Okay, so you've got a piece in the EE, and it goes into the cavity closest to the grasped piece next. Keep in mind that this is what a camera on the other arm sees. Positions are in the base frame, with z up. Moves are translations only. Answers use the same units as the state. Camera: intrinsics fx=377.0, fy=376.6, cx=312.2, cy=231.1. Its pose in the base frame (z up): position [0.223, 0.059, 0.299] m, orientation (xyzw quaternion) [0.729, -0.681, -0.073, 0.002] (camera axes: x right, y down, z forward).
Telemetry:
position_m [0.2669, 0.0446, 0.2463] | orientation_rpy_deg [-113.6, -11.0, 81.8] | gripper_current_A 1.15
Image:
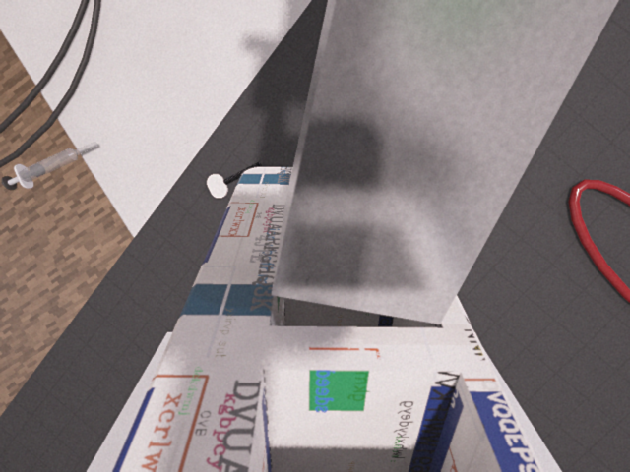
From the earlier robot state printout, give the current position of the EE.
[0.2669, 0.0446, 0.2463]
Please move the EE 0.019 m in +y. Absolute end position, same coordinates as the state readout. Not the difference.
[0.2669, 0.0636, 0.2463]
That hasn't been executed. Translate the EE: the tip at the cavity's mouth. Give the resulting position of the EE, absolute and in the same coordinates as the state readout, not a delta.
[0.2639, 0.0445, 0.2449]
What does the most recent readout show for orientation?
[-113.6, -11.0, 81.8]
